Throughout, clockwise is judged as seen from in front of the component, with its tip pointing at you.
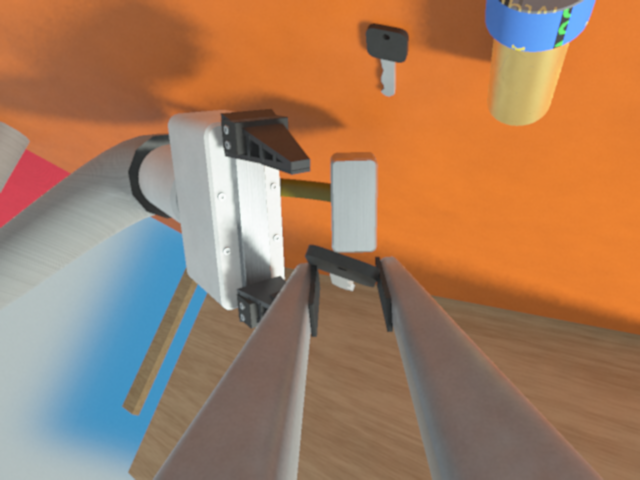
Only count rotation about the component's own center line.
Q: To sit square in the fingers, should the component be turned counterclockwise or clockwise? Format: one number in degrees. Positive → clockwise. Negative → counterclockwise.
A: 24
